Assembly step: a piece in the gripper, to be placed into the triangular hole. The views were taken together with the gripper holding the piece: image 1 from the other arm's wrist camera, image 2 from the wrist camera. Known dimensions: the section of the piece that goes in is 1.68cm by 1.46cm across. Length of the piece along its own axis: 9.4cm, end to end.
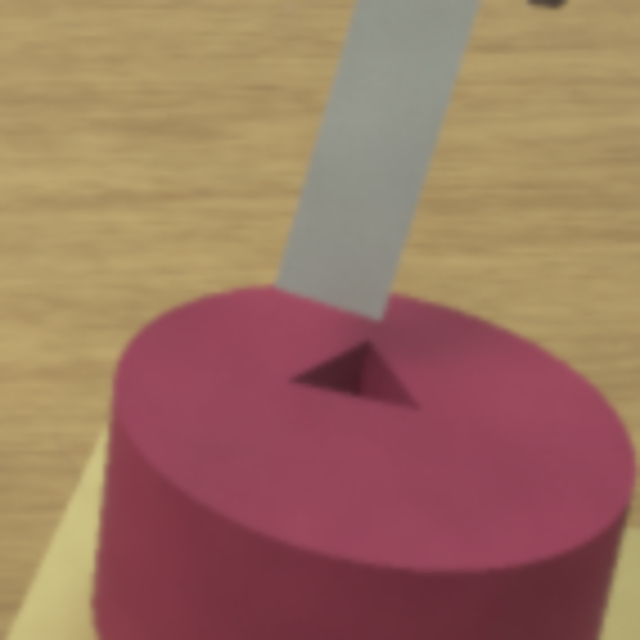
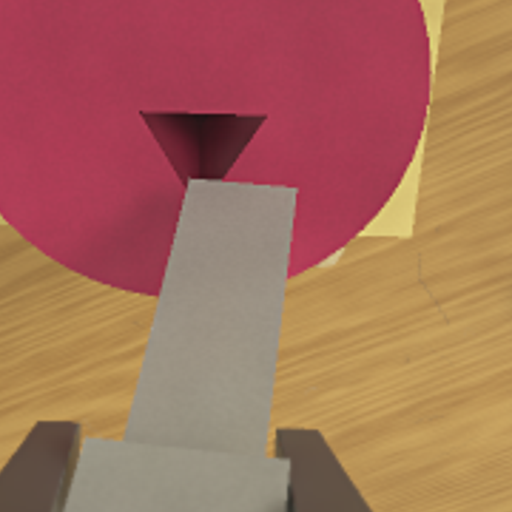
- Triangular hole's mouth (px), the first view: (358, 376)
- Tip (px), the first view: (331, 292)
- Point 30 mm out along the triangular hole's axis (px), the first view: (386, 205)
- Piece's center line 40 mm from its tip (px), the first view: (401, 58)
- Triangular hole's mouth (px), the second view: (202, 147)
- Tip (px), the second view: (241, 209)
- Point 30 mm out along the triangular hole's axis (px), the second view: (201, 237)
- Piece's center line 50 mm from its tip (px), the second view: (202, 424)
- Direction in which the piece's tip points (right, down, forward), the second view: [0.14, -0.59, 0.80]
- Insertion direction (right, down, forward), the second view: [0.02, -0.52, 0.85]
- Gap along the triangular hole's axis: 10.7 mm
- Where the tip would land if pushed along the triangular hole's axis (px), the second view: (240, 178)
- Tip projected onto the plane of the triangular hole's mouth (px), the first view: (322, 350)
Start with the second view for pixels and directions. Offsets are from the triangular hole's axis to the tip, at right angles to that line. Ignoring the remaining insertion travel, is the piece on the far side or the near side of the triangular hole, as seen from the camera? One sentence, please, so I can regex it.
It is on the far side.
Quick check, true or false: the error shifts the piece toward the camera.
False
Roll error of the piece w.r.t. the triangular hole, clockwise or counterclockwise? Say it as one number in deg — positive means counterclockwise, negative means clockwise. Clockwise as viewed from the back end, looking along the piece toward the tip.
0
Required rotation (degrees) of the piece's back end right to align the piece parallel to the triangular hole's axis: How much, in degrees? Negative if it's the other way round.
7
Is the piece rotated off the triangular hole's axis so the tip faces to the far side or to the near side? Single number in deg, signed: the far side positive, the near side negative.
-5
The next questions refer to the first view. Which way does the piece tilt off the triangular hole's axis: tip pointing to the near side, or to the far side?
Near side
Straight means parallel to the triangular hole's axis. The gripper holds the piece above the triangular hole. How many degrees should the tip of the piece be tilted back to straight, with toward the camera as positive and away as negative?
-5°
